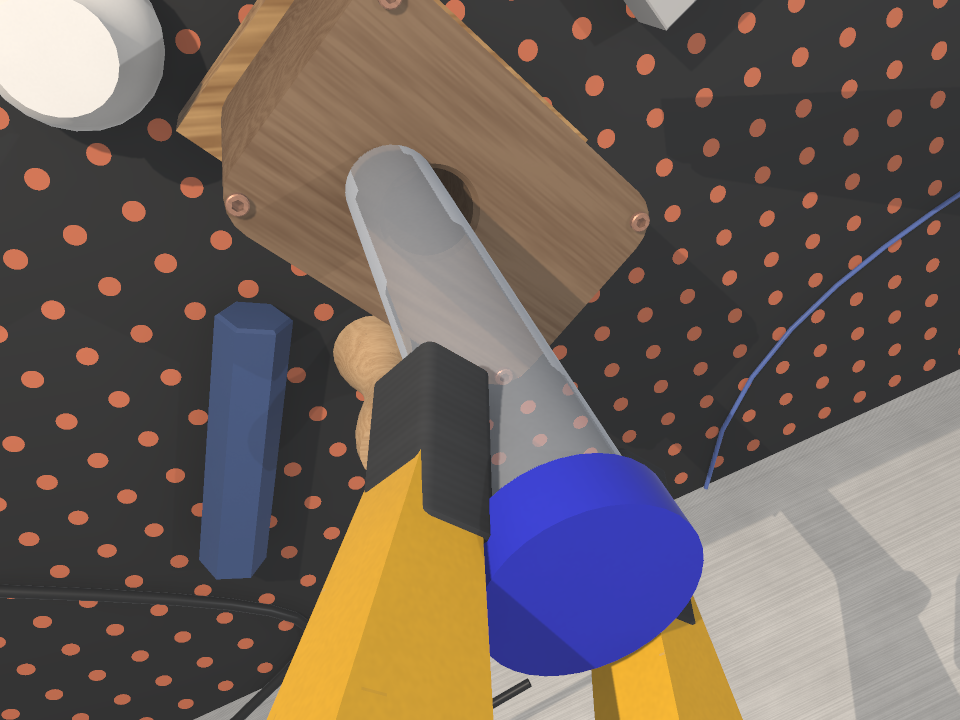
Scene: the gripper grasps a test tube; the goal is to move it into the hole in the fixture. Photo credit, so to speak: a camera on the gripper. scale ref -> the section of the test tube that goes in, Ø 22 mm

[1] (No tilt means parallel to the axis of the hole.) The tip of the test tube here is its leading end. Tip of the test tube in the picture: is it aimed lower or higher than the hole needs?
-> higher

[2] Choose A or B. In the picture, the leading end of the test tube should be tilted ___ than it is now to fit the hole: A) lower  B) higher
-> A

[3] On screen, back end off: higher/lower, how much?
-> Lower, 2°

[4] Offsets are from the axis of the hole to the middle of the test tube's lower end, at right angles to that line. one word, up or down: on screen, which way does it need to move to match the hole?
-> down

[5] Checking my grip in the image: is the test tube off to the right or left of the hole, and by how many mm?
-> Left, 9.7 mm

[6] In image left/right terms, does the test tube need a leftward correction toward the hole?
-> No
